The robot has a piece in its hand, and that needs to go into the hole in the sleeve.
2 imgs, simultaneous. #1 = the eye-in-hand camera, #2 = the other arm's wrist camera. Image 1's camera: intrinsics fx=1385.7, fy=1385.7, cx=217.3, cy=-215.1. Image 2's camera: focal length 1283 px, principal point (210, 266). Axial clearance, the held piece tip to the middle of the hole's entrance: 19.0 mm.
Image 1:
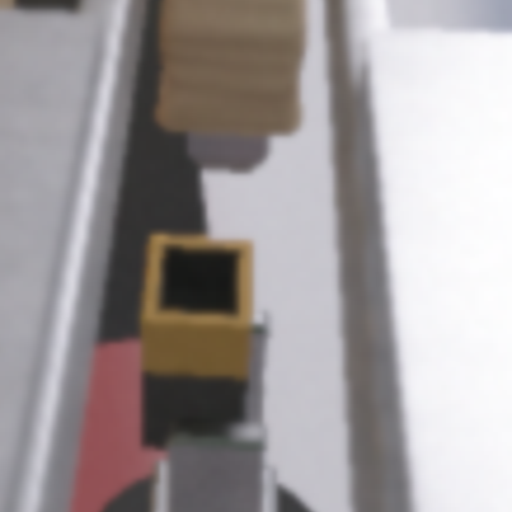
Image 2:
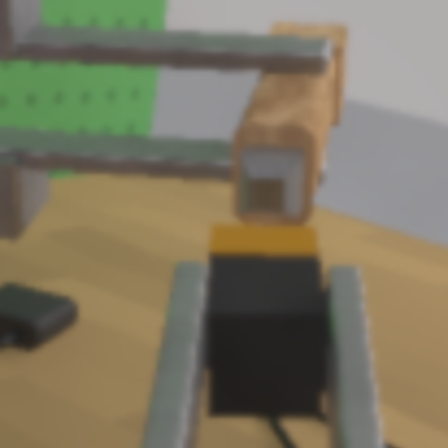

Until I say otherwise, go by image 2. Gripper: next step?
Swing the piece's back end 7.7 deg to the left, pivoting on its tip. Shift the piece 1.3 mm to the left and 2.4 mm away from the viewer. Then push it straight in.

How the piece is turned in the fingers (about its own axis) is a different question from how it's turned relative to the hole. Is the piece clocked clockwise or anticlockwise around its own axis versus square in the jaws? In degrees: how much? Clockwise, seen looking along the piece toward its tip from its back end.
0.0 deg
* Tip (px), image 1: (227, 157)
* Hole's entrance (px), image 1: (199, 279)
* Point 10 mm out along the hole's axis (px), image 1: (201, 220)
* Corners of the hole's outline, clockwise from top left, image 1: (163, 245), (239, 249), (237, 315), (157, 311)
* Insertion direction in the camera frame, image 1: [-0.03, 0.84, 0.54]
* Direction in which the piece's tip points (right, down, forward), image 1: [-0.03, 0.91, 0.42]
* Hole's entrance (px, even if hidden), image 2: (261, 271)
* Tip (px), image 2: (266, 195)
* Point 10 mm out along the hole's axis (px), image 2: (259, 239)
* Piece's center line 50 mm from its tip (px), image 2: (299, 90)
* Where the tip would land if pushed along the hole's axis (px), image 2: (270, 252)
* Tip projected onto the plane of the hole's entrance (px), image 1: (222, 273)
